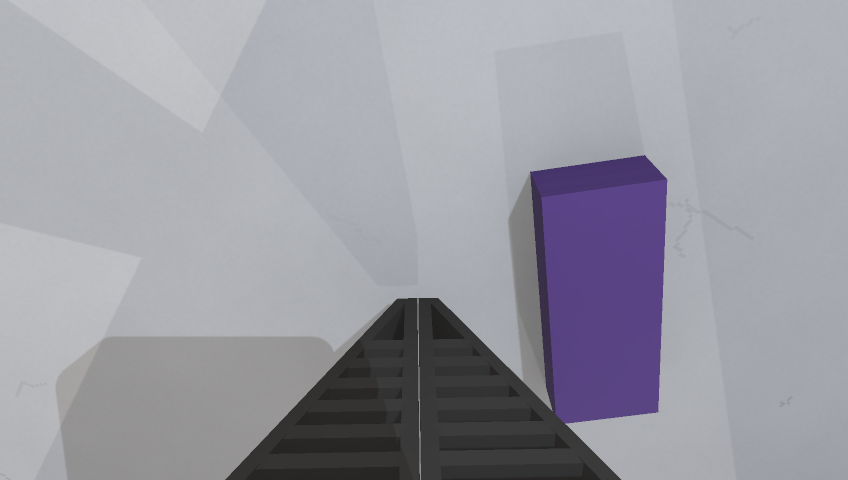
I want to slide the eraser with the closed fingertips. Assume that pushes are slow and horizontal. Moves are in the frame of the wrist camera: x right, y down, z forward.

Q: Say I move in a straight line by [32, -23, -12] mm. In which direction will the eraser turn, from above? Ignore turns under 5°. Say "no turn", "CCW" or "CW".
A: CW

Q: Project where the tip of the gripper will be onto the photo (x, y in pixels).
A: [584, 207]

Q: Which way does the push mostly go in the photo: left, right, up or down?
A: right

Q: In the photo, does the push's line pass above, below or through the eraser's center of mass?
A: Above it

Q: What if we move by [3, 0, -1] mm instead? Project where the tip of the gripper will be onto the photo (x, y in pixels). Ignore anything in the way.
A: [432, 323]

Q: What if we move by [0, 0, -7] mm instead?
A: [417, 326]
